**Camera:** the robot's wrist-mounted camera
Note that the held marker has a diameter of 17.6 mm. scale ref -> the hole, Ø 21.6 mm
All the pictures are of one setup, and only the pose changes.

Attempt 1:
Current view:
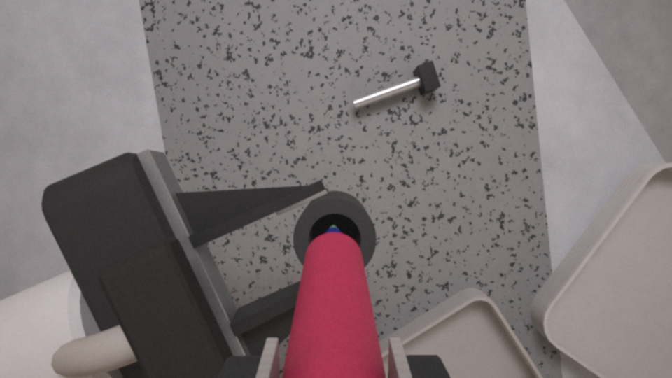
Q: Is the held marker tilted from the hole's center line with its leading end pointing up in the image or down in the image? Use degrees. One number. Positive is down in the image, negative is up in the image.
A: -7

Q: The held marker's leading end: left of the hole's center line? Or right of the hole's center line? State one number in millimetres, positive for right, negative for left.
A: -0.4

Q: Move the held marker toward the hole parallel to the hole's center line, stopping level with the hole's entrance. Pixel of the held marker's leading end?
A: (333, 224)

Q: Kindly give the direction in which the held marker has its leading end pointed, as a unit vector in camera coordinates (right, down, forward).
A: [-0.01, -0.20, 0.98]

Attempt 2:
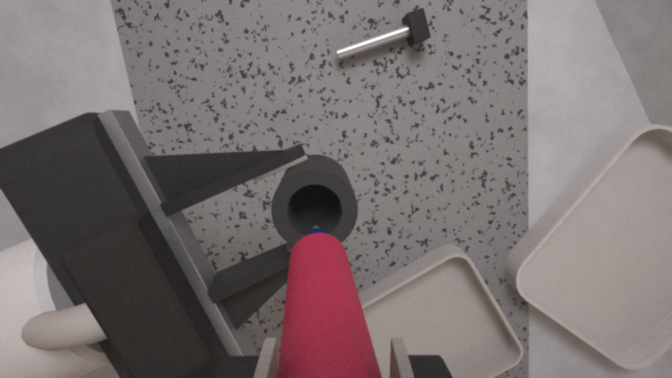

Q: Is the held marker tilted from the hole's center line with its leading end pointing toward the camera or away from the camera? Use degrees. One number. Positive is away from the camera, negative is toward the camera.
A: 1

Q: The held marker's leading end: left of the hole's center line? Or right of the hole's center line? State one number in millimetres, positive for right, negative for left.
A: 0.7

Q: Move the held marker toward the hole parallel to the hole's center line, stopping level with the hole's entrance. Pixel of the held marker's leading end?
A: (315, 225)

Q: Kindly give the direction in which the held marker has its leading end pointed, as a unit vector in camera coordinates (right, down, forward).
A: [-0.08, -0.19, 0.98]

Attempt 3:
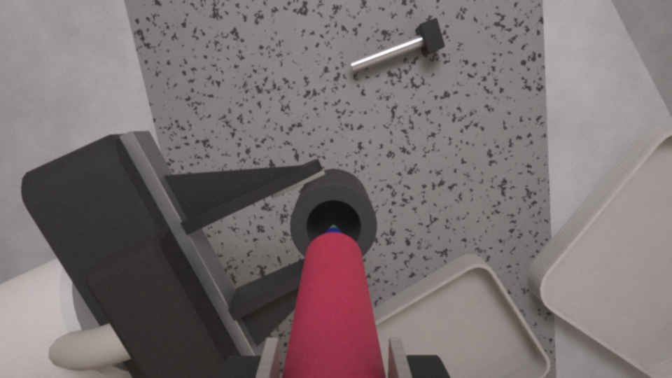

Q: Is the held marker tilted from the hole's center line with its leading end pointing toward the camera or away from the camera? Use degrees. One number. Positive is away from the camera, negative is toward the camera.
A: 0

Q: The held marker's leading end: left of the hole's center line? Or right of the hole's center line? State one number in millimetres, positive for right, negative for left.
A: 0.0

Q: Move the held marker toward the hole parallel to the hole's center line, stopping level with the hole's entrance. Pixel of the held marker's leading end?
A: (333, 227)

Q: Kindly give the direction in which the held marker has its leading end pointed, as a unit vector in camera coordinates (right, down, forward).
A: [-0.01, -0.20, 0.98]
